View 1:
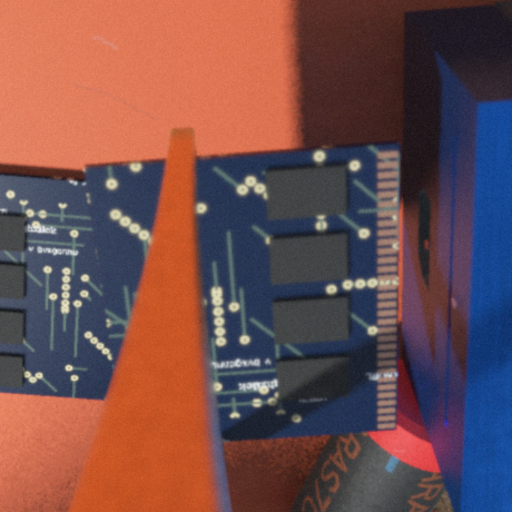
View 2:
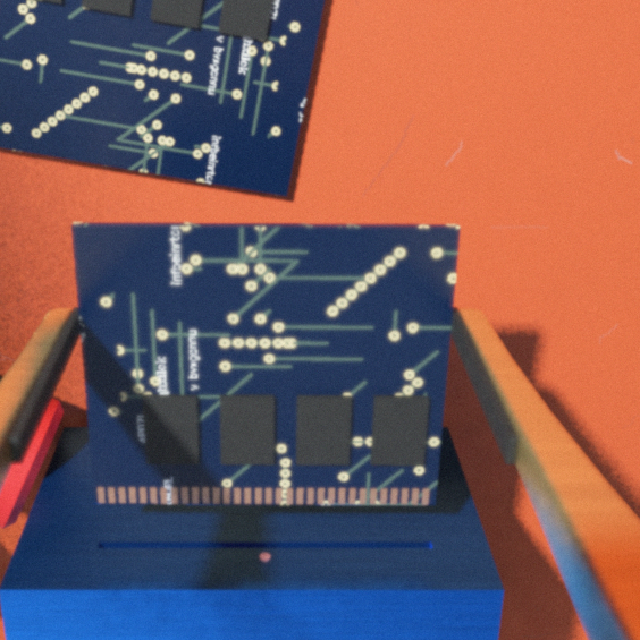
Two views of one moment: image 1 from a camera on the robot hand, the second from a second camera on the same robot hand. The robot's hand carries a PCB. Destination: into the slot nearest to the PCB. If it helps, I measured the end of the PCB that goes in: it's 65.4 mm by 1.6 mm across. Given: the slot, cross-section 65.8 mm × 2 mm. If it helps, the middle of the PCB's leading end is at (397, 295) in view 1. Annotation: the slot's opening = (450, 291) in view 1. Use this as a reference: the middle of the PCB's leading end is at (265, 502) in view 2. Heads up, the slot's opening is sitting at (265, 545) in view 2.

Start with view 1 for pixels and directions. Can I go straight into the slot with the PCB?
Yes. It's lined up and straight, so guide it straight in.

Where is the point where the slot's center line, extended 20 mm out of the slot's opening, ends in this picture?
(347, 298)

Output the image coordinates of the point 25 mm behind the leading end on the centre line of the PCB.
(269, 304)

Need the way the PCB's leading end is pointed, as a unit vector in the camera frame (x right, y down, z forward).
[1.00, -0.08, -0.02]

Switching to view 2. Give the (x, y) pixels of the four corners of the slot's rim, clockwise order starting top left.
(103, 541), (426, 541), (428, 548), (101, 548)

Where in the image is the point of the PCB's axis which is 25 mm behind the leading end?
(265, 389)

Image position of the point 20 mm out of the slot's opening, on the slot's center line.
(264, 459)

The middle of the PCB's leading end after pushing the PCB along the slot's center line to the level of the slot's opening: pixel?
(265, 545)

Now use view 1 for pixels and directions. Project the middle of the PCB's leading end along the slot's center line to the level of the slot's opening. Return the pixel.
(450, 291)
